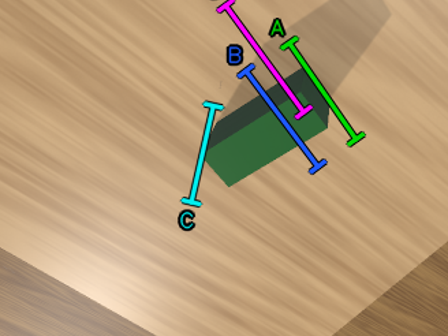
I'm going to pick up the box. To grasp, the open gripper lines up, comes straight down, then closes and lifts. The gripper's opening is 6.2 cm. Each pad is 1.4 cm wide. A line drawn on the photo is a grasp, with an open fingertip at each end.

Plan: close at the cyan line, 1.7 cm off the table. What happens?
A finger catches its edge, and pushes it aside.
